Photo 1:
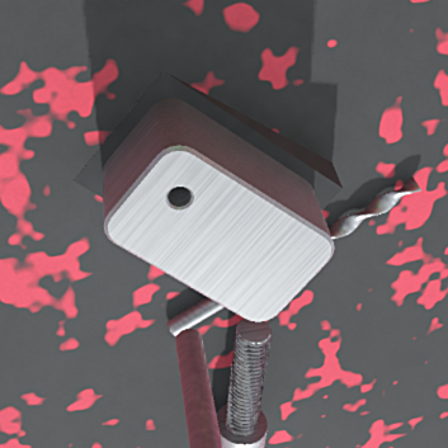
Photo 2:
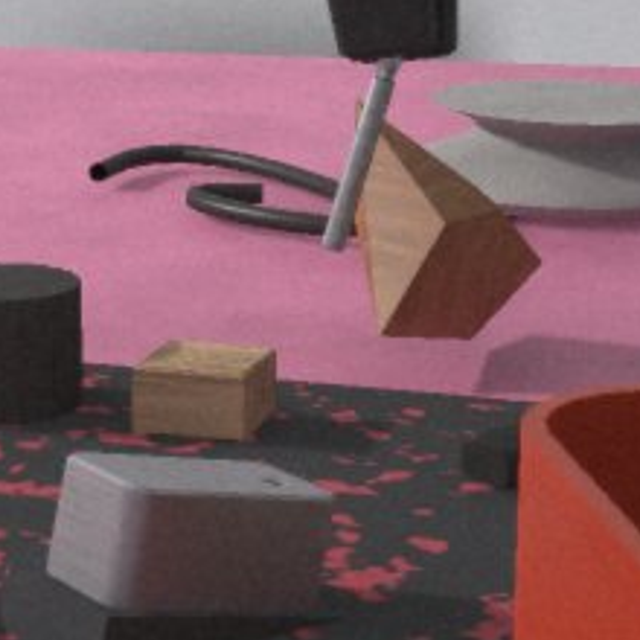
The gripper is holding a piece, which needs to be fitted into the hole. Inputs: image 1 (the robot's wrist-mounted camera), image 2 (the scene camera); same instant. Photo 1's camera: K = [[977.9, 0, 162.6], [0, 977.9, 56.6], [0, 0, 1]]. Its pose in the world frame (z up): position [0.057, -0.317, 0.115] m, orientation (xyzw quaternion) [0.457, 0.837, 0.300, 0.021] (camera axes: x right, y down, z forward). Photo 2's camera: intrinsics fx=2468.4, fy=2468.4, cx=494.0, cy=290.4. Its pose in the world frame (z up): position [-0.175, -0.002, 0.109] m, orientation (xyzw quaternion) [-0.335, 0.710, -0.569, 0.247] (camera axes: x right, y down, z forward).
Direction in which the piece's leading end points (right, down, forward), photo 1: [-0.07, -0.32, 0.95]
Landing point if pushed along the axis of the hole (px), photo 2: (286, 482)
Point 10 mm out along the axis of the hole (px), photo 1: (184, 230)
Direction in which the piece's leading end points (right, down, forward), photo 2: [-0.30, 0.95, 0.11]
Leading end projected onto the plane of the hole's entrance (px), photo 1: (168, 191)
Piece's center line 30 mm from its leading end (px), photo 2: (387, 66)
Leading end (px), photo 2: (332, 249)
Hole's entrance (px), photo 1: (179, 197)
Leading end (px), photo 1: (188, 338)

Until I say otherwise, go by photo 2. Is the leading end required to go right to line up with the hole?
No

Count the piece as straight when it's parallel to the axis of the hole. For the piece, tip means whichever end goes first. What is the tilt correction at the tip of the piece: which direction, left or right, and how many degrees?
Right, 6°

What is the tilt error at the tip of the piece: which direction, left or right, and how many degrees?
Left, 6°
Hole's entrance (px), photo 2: (274, 481)

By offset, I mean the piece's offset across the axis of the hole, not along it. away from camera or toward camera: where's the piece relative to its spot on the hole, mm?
away from camera, 1.5 mm

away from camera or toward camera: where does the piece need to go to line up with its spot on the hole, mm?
toward camera, 1.5 mm

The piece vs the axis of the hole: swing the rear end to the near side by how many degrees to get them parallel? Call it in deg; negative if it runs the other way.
-2
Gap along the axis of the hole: 3.78 cm
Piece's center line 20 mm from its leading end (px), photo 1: (204, 436)
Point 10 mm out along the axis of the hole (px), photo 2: (286, 420)

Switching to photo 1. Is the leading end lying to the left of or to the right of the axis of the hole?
Left

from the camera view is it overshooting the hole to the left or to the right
to the left
